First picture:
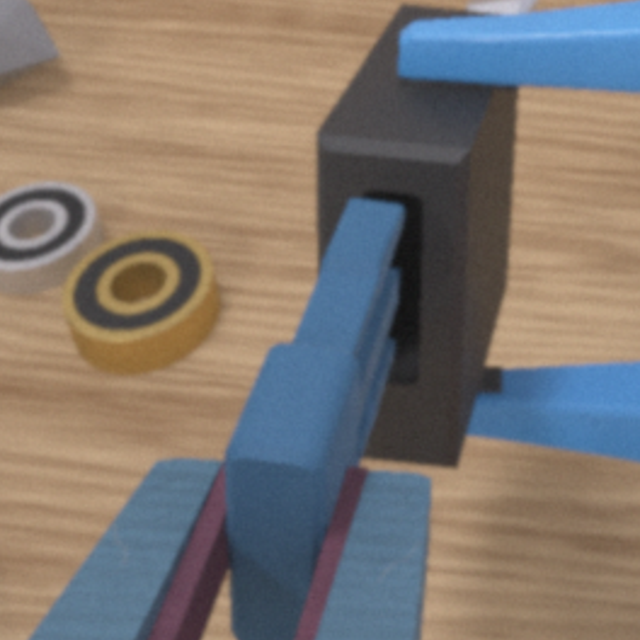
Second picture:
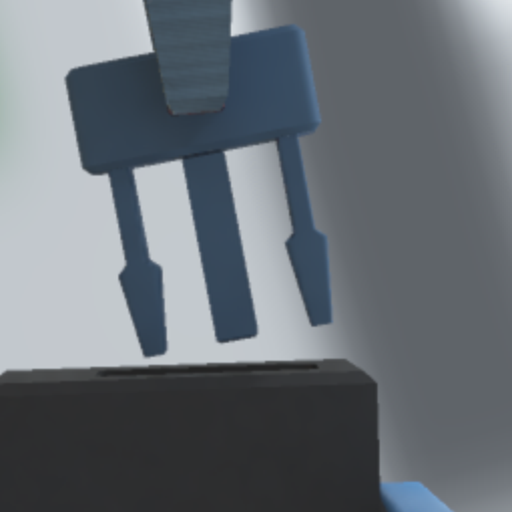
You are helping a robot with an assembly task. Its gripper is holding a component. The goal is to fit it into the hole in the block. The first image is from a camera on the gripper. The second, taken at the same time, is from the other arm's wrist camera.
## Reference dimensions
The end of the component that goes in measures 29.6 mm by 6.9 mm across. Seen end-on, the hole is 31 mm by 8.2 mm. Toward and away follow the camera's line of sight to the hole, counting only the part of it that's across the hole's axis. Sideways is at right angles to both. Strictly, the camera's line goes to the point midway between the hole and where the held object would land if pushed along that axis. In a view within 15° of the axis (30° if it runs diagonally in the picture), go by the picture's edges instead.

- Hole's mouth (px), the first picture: x=391, y=291
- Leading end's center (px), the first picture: x=372, y=279
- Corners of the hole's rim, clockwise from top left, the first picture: x=361, y=188, x=423, y=194, x=418, y=386, x=360, y=380
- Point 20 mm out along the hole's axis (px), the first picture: x=349, y=389
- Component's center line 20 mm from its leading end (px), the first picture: x=330, y=400
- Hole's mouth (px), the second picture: x=207, y=369
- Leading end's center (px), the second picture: x=238, y=338
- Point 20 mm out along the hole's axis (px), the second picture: x=203, y=226
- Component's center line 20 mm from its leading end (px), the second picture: x=211, y=198
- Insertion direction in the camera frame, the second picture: [0.03, 1.00, 0.03]
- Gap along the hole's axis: 4 mm
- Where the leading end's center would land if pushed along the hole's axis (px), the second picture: x=239, y=367
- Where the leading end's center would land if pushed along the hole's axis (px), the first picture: x=380, y=261
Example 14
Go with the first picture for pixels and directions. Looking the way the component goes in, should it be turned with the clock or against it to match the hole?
Against it
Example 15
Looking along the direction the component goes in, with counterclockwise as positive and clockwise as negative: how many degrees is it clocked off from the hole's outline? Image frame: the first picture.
-4°
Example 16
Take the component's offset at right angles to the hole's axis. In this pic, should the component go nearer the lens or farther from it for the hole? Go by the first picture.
Farther
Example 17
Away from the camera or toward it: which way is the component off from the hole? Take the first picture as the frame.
toward
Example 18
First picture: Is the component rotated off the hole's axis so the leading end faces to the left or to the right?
Left
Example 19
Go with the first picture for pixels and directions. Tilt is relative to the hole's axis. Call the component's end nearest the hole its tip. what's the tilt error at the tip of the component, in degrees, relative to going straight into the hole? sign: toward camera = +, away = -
+8°
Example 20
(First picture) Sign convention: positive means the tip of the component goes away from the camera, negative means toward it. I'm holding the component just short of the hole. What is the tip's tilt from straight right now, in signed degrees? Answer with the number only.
-8
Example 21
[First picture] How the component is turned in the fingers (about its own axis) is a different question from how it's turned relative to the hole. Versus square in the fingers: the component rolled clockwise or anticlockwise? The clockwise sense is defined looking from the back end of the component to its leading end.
Clockwise
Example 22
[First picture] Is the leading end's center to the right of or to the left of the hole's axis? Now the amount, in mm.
Left, 3 mm
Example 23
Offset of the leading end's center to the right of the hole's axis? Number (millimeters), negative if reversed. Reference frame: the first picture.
-3
